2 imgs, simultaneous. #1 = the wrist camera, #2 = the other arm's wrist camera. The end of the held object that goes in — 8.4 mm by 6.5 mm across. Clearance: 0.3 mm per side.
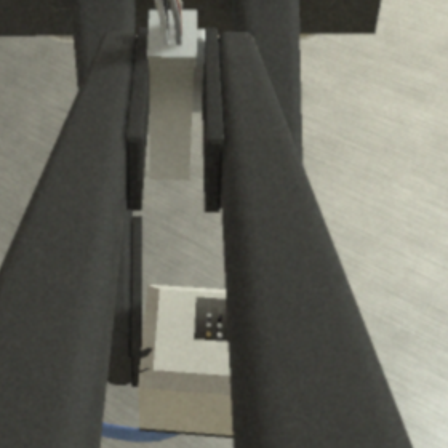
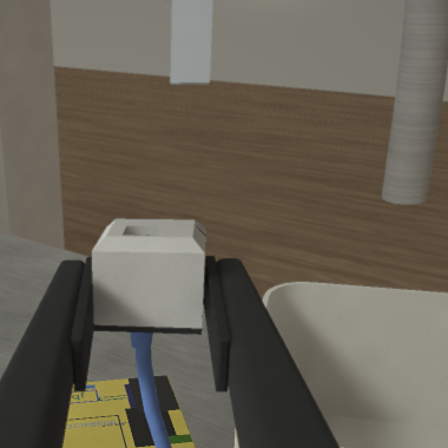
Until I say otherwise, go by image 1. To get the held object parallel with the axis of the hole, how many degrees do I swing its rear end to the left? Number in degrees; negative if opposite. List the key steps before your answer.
Leading end at (170, 161)
20 mm back along its center line: (171, 75)
If it were straight, that would be at (171, 75)
The difference has a component of 0.0 px to the right
At about 6.57 px/mm, that's 0.0 / 6.57 = 0.0 mm
Its rear end leans asin(0.0 / 20) = 0° that way
So: 0
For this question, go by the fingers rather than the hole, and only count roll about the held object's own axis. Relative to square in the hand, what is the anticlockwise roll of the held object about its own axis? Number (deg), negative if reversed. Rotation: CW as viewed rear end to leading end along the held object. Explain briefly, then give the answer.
Across its leading end, its midline runs from (150, 161) to (189, 162)
Square in the fingers, that would run from (150, 161) to (189, 162)
So it's rolled about 0°
So: 0
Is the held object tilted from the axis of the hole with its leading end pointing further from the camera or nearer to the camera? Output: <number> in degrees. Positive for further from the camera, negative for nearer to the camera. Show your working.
If it were straight, the held object would be seen about 41° from end-on
It's seen about 41° from end-on
Its rear end leans 41 - 41 = 0°
So: 0
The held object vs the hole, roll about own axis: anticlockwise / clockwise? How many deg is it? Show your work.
Across its leading end, its midline runs from (150, 161) to (189, 162)
Matched to the hole, that would run from (150, 160) to (189, 162)
So it's rolled about 2° anticlockwise
So: anticlockwise, 2°
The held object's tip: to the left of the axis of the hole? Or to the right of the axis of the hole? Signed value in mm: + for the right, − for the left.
-9.1
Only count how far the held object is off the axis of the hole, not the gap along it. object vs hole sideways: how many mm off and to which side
9.1 mm, left
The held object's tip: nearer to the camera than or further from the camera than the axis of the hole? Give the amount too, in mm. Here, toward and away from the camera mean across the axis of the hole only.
further, 12.5 mm
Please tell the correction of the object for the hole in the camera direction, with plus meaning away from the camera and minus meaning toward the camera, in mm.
-12.5 mm
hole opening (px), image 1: (214, 319)
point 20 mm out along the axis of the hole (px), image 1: (220, 254)
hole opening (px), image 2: (142, 230)
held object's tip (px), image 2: (189, 83)
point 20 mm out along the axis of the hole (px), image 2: (142, 127)
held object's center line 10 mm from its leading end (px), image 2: (191, 19)
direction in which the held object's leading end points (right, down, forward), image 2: [0.02, 0.93, 0.37]
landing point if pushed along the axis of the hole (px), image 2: (185, 245)
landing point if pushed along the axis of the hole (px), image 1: (168, 259)
